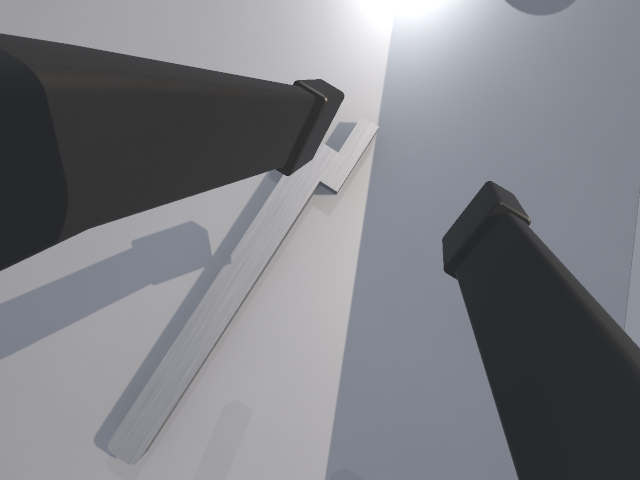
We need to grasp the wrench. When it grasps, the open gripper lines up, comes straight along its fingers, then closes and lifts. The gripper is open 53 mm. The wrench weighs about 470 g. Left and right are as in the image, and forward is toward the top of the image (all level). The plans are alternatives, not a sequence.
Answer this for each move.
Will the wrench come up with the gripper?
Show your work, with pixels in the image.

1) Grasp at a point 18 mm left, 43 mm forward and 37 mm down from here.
Open fingertips: [285, 60] and [388, 122]
Their height above the table: 66 mm
Way in: clear.
Between the pads: nothing. They close 98 mm to the side of it.
Answer: No.

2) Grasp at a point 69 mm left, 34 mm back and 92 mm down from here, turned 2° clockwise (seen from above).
Open fingertips: [204, 240] and [281, 292]
Their height above the table: 11 mm
Way in: clear.
The fingers overlap it by 7 mm from their tips.
Width at the pads: 19 mm
Once gripped, the pads press on it head-on.
Weight: about 470 g
Center of mass: [248, 262]
The pads can hold that.
Answer: Yes.

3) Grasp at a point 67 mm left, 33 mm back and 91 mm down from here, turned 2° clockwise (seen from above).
Open fingertips: [207, 239] and [284, 291]
Their height above the table: 12 mm
Way in: clear.
The fingers overlap it by 6 mm from their tips.
Width at the pads: 19 mm
Once gripped, the pads press on it head-on.
Weight: about 470 g
Center of mass: [248, 262]
The pads can hold that.
Answer: Yes.

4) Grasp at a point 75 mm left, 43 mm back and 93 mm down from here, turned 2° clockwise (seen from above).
Open fingertips: [194, 257] and [270, 309]
Their height above the table: 10 mm
Way in: clear.
The fingers overlap it by 9 mm from their tips.
Width at the pads: 19 mm
Once gripped, the pads press on it head-on.
Weight: about 470 g
Center of mass: [248, 262]
The pads can hold that.
Answer: Yes.

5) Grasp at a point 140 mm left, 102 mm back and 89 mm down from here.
Open fingertips: [69, 364] and [150, 416]
Their height above the table: 15 mm
Way in: a finger hits the wrench at [143, 434].
Answer: No.

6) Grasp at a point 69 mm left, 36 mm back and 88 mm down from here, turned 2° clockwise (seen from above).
Open fingertips: [202, 245] and [281, 297]
Their height above the table: 15 mm
Way in: clear.
The fingers overlap it by 3 mm from their tips.
Width at the pads: 19 mm
Once gripped, the pads press on it head-on.
Weight: about 470 g
Center of mass: [248, 262]
The pads can hold that.
Answer: Yes.
